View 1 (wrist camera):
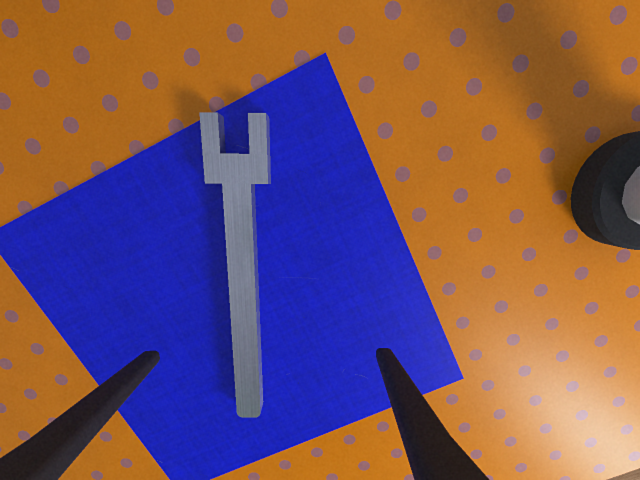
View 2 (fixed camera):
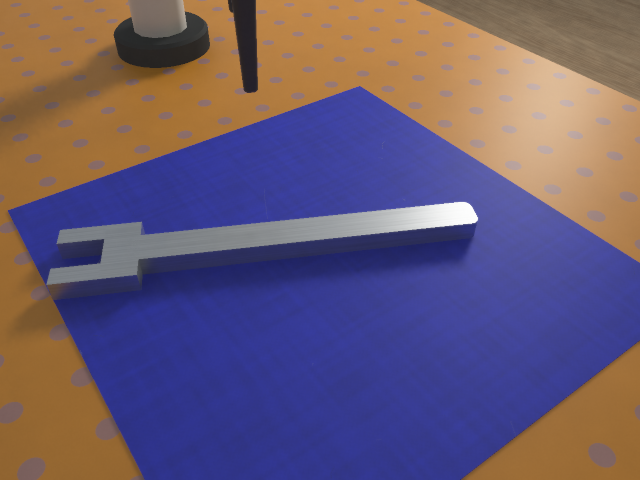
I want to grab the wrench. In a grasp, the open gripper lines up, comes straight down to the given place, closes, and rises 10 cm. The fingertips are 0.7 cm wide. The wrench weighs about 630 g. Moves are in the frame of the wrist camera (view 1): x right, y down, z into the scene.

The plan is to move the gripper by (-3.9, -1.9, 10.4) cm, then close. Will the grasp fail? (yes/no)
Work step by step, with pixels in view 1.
Open fingertips: (186, 279) and (302, 278)
Their height above the table: 1.0 cm
Way in: clear.
The fingers overlap it by 0.3 cm from their tips.
Width at the pads: 2.1 cm
Once gripped, the pads press on it head-on.
Weight: about 630 g
Center of mass: (243, 267), 0.9 cm horizontally from the middle of where it's gripped
The pads can hold that.
Answer: no
